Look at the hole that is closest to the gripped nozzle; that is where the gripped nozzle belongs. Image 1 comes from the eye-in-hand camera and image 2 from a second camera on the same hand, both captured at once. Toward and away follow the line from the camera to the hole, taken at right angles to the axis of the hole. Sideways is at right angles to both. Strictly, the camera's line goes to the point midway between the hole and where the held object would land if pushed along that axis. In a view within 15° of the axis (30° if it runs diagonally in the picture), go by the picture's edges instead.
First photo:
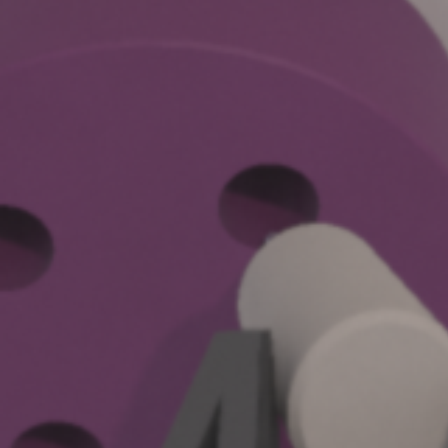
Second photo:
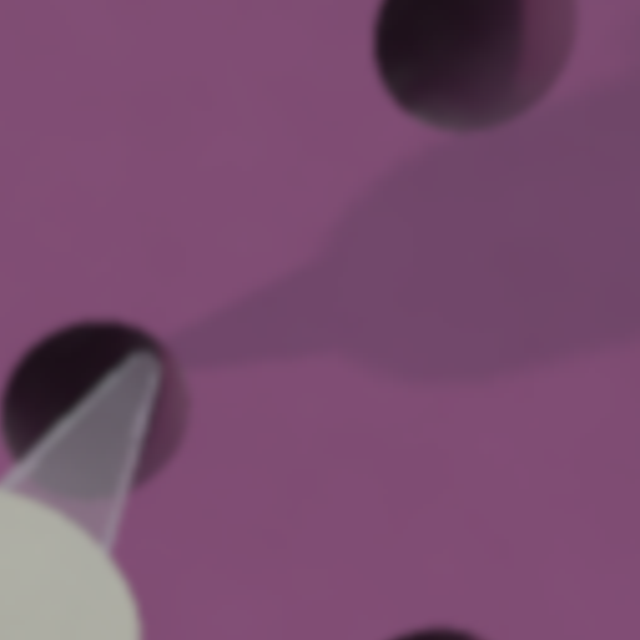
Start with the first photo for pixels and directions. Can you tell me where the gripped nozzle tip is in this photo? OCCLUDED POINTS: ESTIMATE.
[274, 239]
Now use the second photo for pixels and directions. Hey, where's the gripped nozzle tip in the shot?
[144, 366]
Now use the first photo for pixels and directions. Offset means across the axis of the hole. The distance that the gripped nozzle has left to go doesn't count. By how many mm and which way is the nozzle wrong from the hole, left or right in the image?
1 mm right
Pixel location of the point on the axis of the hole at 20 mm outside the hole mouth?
[266, 299]
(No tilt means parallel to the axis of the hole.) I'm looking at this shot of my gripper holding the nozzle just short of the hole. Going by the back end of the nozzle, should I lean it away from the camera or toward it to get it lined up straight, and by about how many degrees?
Away from the camera, 24°
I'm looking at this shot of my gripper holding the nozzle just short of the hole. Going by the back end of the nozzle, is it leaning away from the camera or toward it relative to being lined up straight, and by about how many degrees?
Toward the camera, 24°
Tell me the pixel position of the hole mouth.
[268, 207]
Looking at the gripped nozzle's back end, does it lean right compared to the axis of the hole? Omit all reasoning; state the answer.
yes
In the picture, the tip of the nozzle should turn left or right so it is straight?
right
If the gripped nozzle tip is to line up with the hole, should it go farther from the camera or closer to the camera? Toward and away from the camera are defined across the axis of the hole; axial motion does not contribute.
closer
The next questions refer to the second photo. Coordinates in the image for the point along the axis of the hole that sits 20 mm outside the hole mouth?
[143, 513]
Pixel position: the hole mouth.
[94, 411]
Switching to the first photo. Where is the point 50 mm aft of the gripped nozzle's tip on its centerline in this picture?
[333, 331]
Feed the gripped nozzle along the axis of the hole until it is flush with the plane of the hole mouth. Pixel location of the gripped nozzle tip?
[274, 237]
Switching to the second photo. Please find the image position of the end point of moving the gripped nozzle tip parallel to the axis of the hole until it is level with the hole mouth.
[143, 363]
